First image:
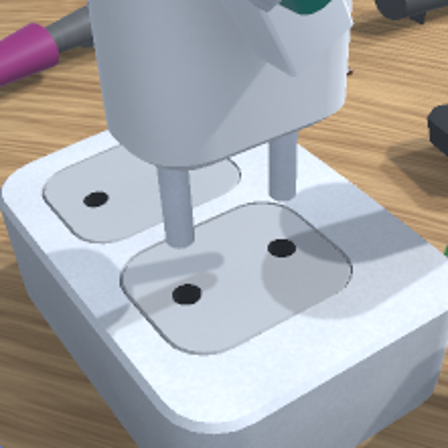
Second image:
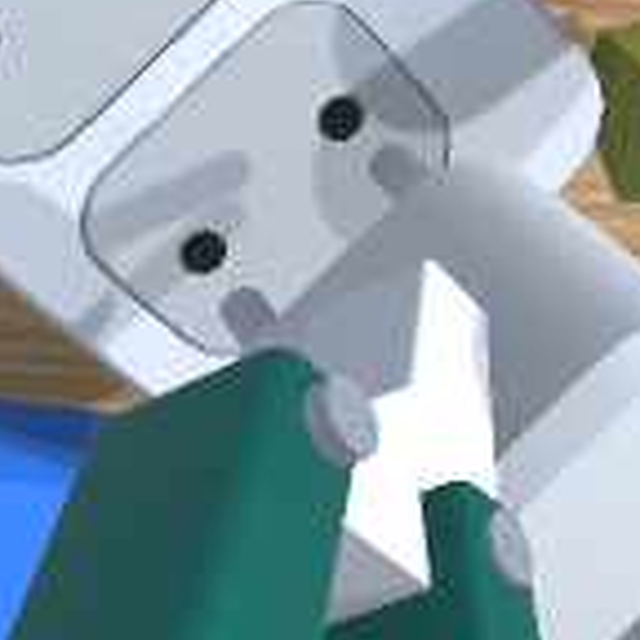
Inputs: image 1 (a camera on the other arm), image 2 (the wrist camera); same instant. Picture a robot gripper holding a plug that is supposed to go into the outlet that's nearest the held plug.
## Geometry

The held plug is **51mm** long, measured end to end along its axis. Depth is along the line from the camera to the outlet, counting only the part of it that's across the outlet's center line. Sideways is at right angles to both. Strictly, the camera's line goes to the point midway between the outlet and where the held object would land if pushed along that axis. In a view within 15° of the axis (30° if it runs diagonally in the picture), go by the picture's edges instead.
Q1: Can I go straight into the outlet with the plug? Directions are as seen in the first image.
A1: Yes. It's lined up and straight, so guide it straight in.

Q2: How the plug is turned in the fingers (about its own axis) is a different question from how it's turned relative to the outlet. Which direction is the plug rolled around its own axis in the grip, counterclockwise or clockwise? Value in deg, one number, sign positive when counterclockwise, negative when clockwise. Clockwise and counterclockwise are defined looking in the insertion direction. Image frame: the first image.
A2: 0

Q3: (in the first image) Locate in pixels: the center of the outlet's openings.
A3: (235, 270)

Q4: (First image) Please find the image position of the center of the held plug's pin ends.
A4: (233, 217)

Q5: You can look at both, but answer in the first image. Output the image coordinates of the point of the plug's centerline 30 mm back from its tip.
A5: (225, 44)

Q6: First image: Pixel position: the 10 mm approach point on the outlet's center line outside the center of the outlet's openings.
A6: (233, 223)

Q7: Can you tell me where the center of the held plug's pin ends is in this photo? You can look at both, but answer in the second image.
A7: (314, 234)

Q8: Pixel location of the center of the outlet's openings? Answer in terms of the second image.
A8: (272, 185)

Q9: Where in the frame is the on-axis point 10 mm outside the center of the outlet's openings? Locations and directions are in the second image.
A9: (309, 228)

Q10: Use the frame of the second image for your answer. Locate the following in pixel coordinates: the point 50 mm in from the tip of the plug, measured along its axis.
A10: (593, 539)

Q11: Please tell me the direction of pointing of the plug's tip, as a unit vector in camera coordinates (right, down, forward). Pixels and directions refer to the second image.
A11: [-0.40, -0.26, 0.88]

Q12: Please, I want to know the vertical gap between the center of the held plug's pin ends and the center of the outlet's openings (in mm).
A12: 11.3 mm

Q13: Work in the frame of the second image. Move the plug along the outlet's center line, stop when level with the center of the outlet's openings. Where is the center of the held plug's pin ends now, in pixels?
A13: (272, 185)

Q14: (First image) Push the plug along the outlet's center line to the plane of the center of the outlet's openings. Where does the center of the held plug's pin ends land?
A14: (235, 270)
